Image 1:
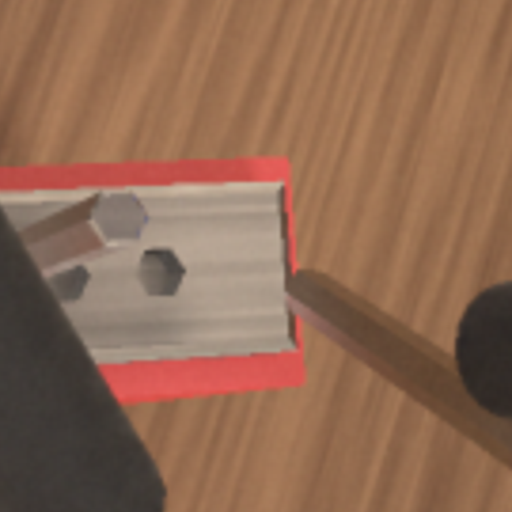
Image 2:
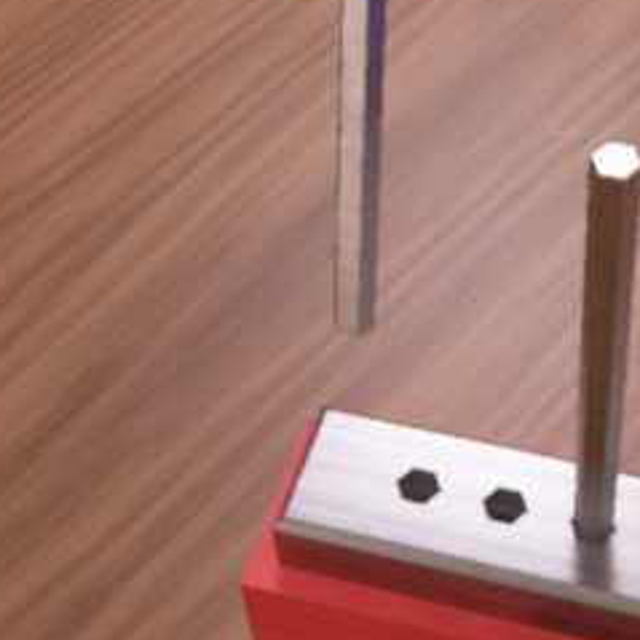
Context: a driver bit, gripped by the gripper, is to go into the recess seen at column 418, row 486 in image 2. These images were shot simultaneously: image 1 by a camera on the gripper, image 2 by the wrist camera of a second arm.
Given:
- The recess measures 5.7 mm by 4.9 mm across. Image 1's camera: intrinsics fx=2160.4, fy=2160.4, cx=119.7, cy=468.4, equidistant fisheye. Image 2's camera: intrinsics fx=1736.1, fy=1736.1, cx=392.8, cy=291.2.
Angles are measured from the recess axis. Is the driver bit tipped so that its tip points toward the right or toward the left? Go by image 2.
Its tip points toward the left.

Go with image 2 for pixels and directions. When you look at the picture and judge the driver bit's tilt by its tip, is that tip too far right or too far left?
The tip is too far left.

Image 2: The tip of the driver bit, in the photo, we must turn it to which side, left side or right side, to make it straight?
right

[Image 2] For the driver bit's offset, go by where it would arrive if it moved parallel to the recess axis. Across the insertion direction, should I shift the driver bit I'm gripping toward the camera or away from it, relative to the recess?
I should shift it toward the camera.

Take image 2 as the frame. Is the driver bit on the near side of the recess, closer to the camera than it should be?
No

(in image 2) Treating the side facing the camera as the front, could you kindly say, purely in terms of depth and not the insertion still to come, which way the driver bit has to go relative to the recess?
Toward the front

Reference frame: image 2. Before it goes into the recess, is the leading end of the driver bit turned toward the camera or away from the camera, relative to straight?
toward

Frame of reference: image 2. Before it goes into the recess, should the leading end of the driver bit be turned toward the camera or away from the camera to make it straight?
away

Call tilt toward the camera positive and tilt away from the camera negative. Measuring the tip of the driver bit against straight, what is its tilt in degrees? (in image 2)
+18°

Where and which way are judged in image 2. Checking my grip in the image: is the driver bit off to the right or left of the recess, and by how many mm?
Left, 5.6 mm
